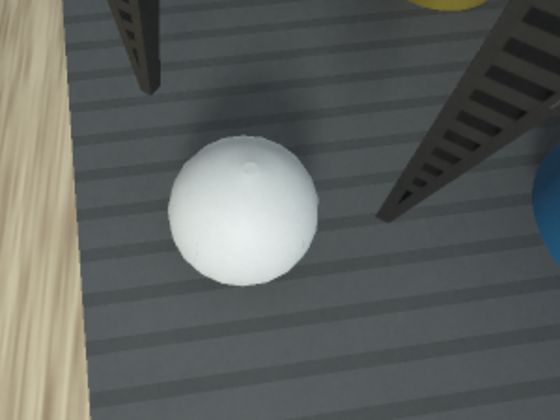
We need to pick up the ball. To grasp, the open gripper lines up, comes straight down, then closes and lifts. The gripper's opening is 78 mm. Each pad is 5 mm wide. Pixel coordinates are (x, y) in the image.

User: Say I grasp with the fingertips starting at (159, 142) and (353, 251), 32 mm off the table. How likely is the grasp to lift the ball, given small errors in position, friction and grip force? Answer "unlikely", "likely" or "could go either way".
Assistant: likely
